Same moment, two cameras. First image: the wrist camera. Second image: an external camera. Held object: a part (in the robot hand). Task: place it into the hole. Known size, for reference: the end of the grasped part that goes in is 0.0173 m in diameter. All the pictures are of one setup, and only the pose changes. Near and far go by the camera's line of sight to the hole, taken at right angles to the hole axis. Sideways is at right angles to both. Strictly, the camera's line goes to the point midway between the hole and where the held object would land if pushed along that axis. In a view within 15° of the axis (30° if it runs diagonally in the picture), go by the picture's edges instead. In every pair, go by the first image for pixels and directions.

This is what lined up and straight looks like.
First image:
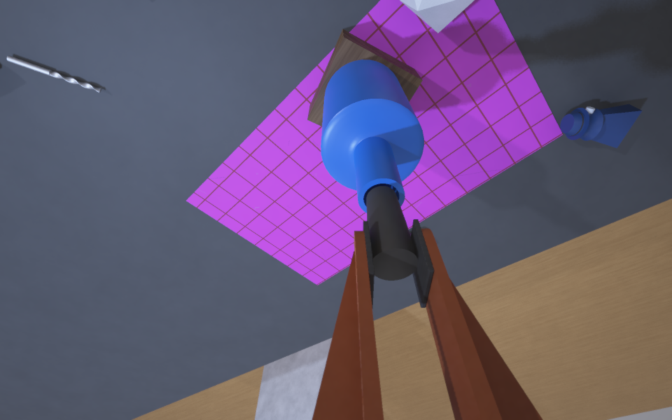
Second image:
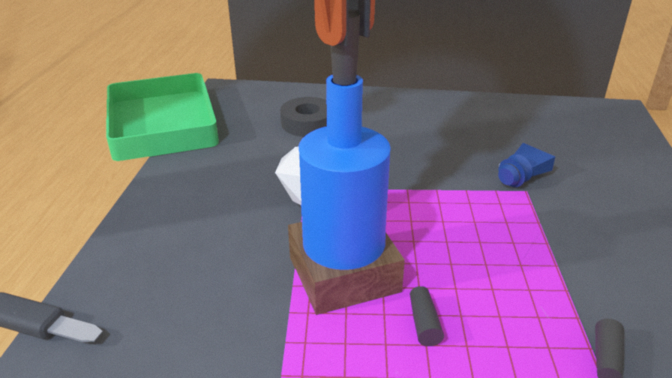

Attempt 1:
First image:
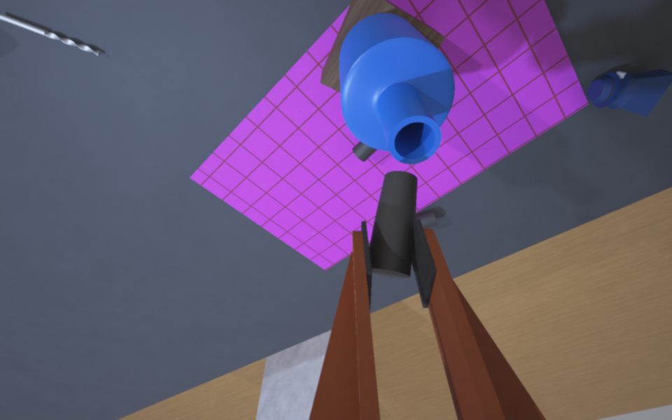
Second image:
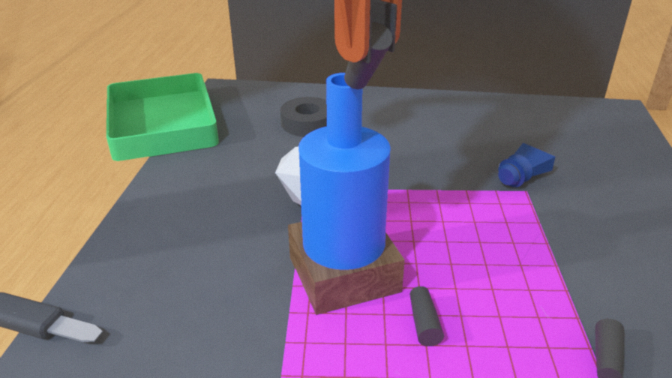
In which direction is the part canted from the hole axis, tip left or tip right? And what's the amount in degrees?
right, 23.3°
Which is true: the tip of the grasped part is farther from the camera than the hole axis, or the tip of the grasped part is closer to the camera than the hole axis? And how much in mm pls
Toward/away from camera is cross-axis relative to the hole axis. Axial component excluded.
farther, 11.1 mm
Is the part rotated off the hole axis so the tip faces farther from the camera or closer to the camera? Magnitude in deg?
closer, 25.9°
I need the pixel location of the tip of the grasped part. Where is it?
[400, 178]
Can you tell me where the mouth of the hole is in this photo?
[414, 141]
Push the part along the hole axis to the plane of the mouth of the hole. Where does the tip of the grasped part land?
[398, 170]

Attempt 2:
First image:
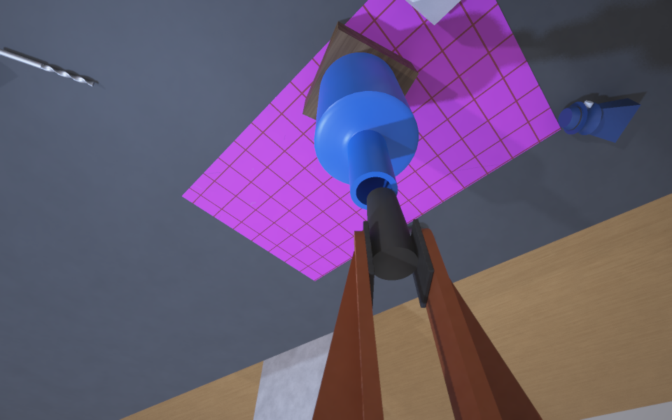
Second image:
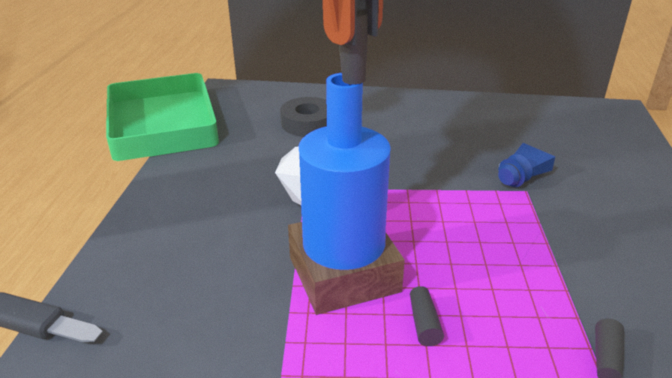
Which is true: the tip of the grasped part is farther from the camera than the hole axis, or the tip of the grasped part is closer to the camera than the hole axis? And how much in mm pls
farther, 5.2 mm
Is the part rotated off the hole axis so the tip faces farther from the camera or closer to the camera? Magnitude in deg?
farther, 2.4°
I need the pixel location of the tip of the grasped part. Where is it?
[381, 199]
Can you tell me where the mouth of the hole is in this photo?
[374, 192]
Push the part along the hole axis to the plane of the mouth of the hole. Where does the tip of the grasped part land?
[381, 199]

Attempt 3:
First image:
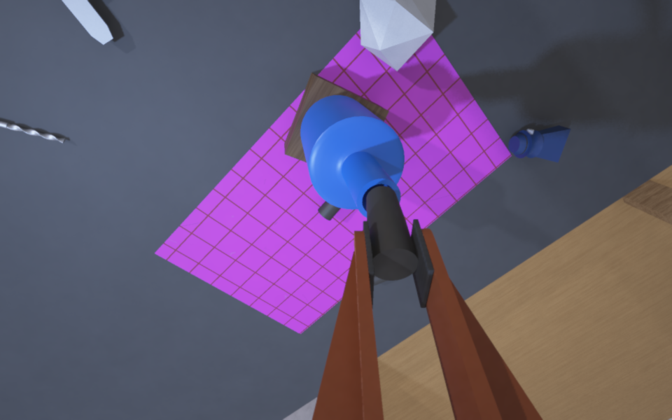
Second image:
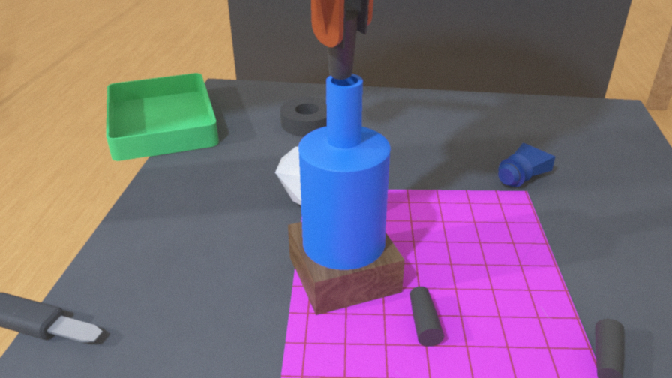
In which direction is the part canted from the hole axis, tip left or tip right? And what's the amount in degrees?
right, 13.2°
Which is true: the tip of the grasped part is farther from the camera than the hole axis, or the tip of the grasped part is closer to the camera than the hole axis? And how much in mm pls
closer, 2.8 mm
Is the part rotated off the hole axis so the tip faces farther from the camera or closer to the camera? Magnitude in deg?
closer, 4.3°
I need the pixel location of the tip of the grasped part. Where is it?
[381, 198]
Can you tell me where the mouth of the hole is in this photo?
[378, 199]
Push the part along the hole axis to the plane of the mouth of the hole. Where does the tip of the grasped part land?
[378, 194]

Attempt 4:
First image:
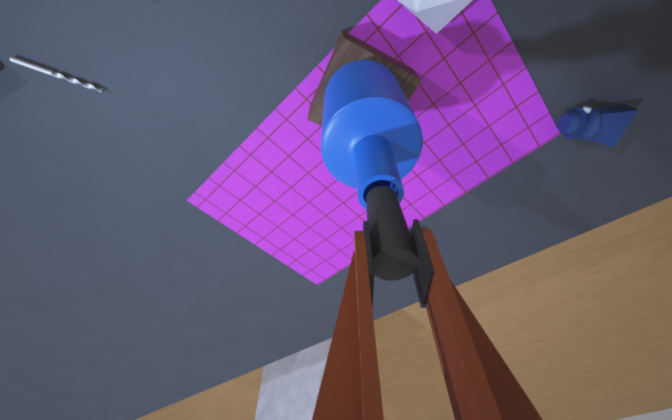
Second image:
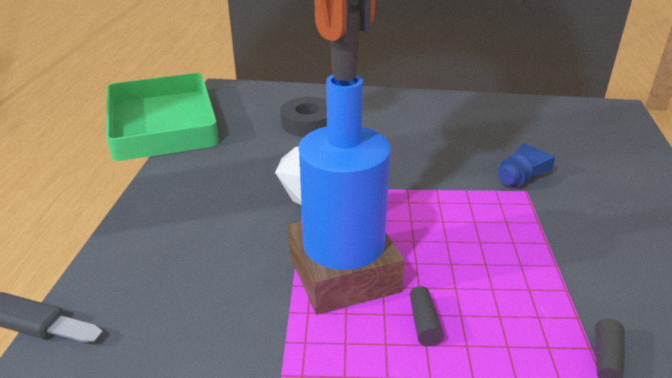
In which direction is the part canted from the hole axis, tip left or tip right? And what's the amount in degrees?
right, 0.2°
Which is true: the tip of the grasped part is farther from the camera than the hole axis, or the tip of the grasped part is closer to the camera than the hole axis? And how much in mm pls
0.0 mm
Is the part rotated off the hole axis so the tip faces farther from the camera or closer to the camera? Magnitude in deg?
closer, 0.3°
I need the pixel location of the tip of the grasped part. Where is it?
[381, 198]
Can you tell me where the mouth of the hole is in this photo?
[380, 194]
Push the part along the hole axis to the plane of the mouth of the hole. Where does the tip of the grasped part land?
[380, 194]

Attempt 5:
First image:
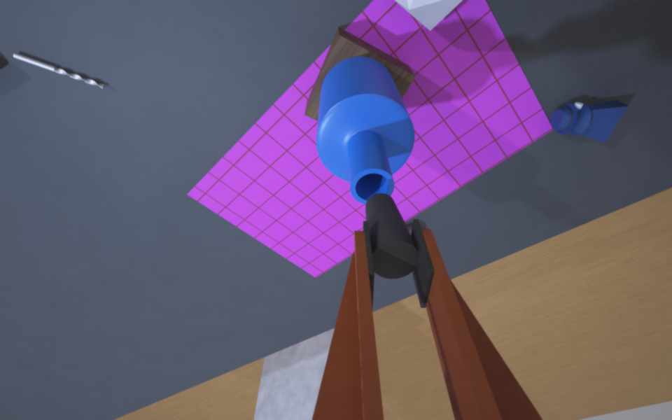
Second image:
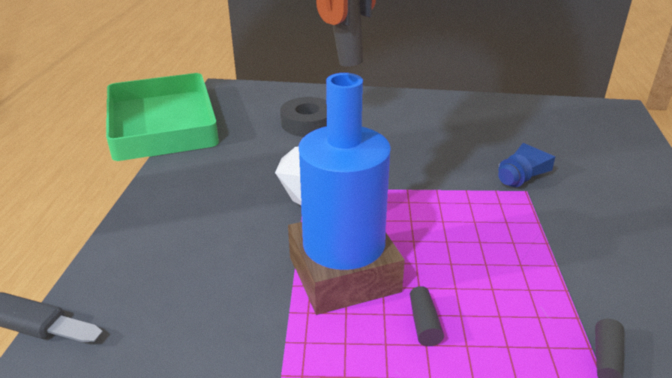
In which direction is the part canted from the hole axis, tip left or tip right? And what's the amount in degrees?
left, 2.4°
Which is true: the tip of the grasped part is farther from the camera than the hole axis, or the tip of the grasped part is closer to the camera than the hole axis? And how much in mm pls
farther, 3.5 mm
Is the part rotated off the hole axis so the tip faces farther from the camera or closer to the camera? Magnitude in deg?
farther, 9.7°
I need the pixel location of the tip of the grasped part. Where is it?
[379, 206]
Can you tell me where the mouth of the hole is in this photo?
[372, 187]
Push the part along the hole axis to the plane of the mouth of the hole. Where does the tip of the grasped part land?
[377, 192]
